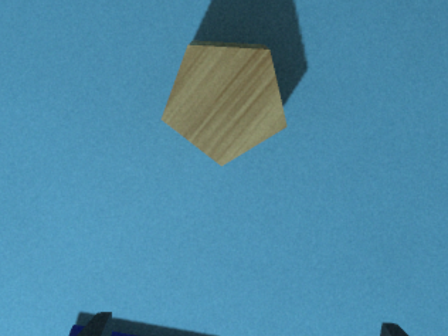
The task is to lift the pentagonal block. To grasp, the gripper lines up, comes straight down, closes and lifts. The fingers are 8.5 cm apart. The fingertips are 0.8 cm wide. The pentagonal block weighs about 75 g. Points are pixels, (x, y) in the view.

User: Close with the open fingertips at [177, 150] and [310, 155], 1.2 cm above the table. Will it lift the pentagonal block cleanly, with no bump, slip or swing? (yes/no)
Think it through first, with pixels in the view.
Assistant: Way in: clear.
The fingers overlap it by 2.5 cm from their tips.
They only catch its edge, so the first finger pushes it aside.
Answer: no
